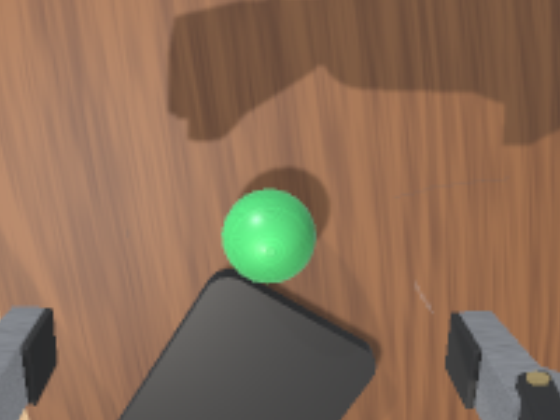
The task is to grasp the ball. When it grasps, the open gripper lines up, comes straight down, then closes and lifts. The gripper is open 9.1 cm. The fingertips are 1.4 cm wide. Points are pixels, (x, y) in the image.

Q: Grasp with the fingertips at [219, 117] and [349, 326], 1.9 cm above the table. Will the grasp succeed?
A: Yes.
